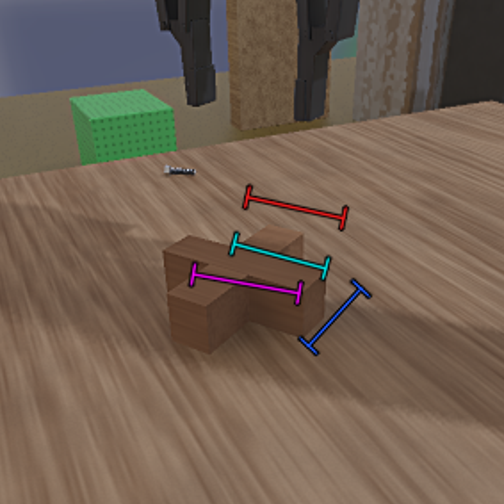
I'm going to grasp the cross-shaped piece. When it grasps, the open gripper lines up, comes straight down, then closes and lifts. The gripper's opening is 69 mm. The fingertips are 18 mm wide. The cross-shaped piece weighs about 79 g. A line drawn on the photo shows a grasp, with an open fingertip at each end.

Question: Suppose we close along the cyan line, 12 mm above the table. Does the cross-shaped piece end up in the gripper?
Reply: Yes.
